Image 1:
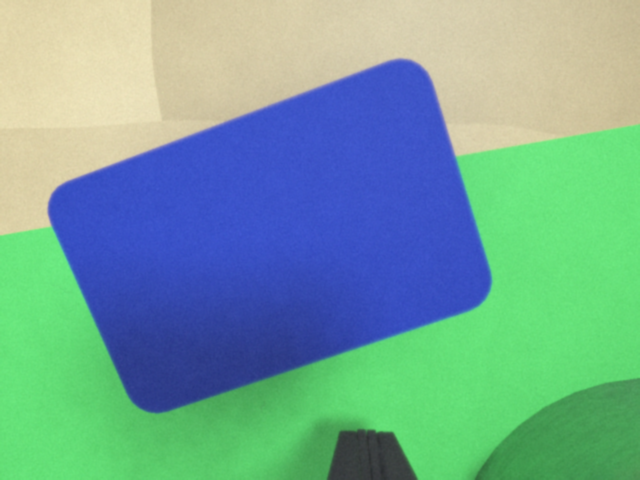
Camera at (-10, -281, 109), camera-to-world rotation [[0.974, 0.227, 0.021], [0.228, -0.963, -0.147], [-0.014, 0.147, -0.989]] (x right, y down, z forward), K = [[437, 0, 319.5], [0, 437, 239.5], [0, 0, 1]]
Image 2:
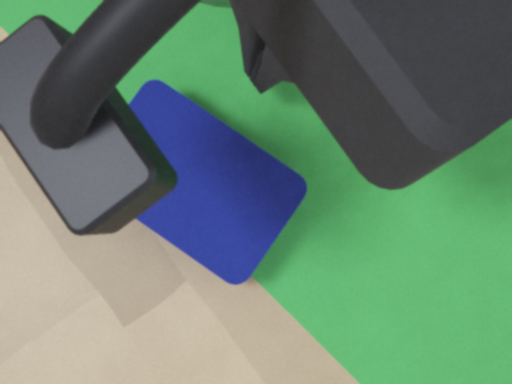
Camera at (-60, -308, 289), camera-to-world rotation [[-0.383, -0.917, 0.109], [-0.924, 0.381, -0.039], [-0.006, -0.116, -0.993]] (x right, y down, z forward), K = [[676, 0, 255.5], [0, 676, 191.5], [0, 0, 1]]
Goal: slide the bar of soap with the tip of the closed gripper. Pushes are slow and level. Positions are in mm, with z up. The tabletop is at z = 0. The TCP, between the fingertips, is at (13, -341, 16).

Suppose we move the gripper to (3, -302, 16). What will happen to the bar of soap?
It slides, and turns counterclockwise by about 20° (seen from above).

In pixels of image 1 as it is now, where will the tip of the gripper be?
(363, 282)

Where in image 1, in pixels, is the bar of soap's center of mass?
(277, 238)

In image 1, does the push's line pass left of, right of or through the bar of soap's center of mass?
Right of it
